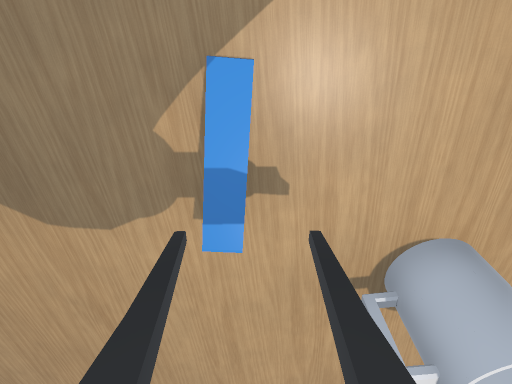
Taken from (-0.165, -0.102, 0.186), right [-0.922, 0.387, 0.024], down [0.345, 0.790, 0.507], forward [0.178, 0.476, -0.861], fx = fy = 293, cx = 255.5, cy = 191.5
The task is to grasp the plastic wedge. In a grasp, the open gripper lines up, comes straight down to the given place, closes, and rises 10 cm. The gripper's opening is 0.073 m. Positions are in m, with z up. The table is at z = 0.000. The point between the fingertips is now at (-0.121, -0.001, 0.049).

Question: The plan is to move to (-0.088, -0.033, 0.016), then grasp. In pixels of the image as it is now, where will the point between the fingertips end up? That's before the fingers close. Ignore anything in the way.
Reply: (181, 184)

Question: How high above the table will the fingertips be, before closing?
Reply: 0.016 m

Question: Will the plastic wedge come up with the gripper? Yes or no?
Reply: No

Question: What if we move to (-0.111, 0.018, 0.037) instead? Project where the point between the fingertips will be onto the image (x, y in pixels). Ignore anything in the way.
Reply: (244, 248)
